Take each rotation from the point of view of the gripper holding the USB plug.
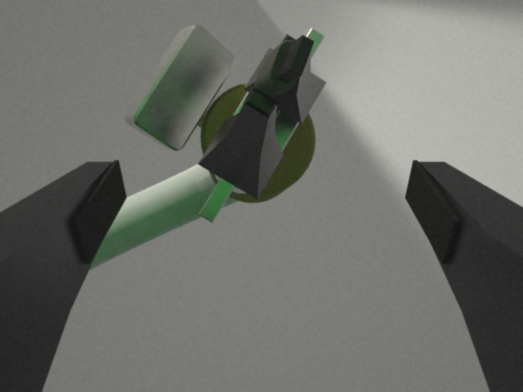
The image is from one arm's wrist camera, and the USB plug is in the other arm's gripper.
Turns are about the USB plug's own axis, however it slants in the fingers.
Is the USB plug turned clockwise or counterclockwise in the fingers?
Clockwise

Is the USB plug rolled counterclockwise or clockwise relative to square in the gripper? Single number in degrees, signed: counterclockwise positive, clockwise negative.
-10.6
